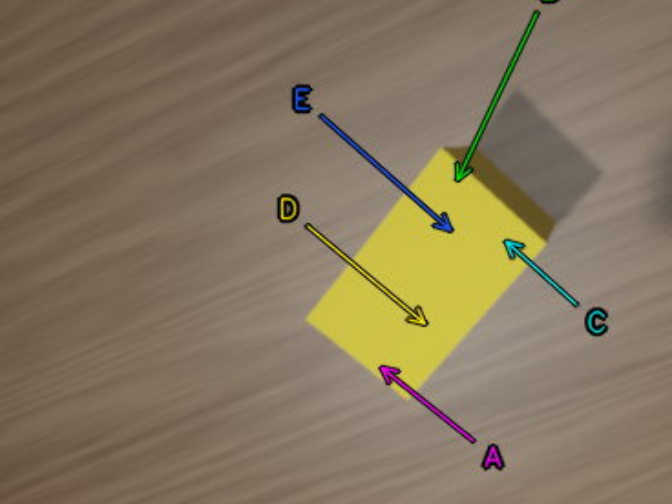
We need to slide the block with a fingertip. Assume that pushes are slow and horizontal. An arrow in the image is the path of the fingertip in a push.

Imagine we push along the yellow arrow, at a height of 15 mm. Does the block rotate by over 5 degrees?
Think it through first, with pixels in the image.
The push goes from (307, 226) to (424, 323).
In the image, it goes mostly right.
The center of mass is at (443, 265). Projected to the push's height, it's at (450, 259).
The push's line passes below the center of mass.
Pushing right, below the center of mass, turns it counterclockwise.
Answer: Yes.
